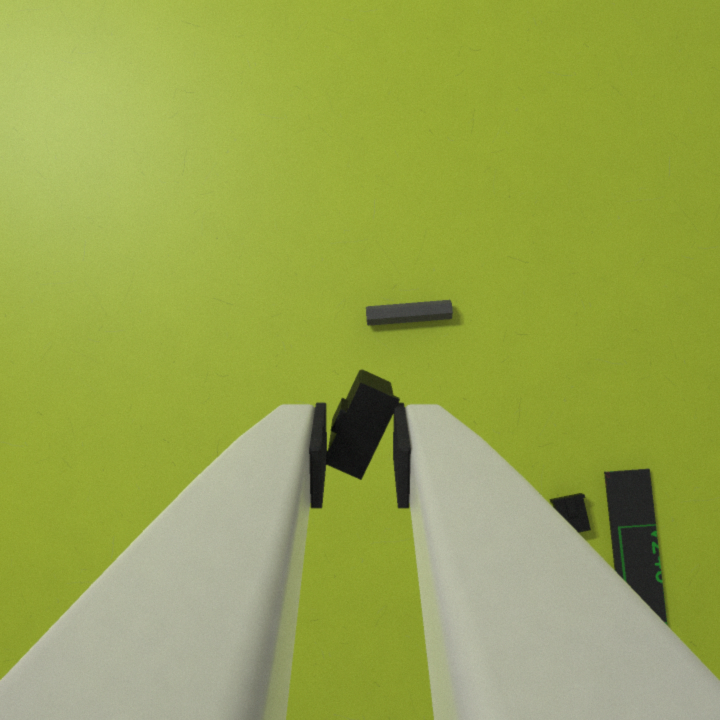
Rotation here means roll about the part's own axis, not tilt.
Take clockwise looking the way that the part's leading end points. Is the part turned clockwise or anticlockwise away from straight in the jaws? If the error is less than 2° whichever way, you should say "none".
clockwise
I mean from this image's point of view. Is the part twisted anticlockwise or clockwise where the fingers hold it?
clockwise
